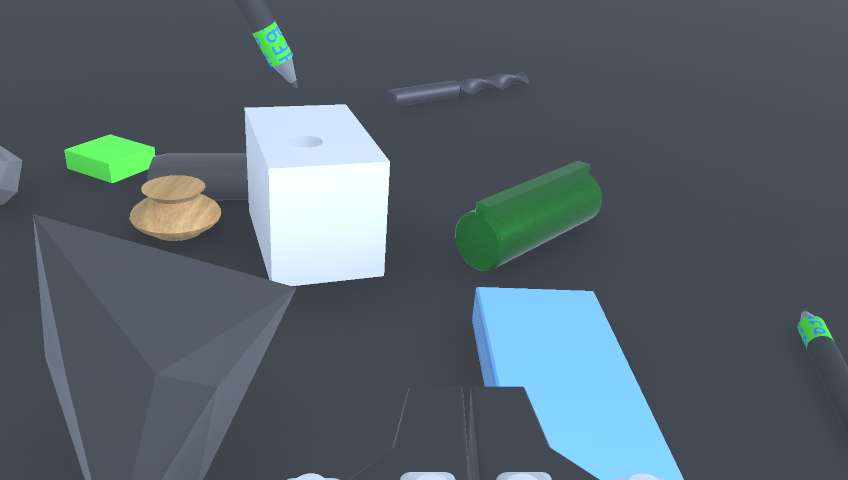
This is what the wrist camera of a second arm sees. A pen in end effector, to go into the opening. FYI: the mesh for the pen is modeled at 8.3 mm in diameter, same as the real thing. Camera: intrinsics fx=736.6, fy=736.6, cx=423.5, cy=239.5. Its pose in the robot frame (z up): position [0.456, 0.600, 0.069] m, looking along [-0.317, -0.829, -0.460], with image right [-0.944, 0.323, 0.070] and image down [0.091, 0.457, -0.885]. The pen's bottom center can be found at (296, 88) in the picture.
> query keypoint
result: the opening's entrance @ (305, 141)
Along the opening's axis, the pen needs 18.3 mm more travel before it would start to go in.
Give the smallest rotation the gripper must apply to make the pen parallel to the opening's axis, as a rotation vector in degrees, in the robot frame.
[-6, -27, 0]
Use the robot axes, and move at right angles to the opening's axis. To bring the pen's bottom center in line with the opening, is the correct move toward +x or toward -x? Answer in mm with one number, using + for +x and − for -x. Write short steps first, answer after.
Move to the right ≈ 2.8 mm, along [-0.98, 0.18, 0.00]
Move away from the viewer ≈ -1.2 mm, along [-0.18, -0.98, 0.00]
x: 2.8 × -0.98 + -1.2 × -0.18 = -2.5 mm
Final answer: -2.5
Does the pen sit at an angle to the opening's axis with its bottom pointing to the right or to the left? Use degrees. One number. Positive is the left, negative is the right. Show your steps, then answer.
Bottom at (296, 88)
20 mm back along its center line: (266, 32)
If it were straight, that would be at (296, 26)
The difference has a component of 29.7 px to the left
At about 3.19 px/mm, that's 29.7 / 3.19 = 9.3 mm
Its rear end leans asin(9.3 / 20) = 28° that way, so its bottom points to the right
Final answer: -28
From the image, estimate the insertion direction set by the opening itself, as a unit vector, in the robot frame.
[0.00, 0.00, -1.00]
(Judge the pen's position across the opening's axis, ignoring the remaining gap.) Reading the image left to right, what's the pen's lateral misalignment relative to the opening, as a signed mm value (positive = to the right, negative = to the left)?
-2.8 mm
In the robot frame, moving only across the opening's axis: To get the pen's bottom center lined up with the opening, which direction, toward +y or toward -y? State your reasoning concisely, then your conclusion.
Move to the right ≈ 2.8 mm, along [-0.98, 0.18, 0.00]
Move away from the viewer ≈ -1.2 mm, along [-0.18, -0.98, 0.00]
y: 2.8 × 0.18 + -1.2 × -0.98 = 1.7 mm
Final answer: +y
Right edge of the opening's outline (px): (322, 141)
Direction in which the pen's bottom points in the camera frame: [0.40, 0.79, 0.47]
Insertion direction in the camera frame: [-0.07, 0.89, 0.46]
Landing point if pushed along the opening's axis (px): (297, 140)
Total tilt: 28 degrees
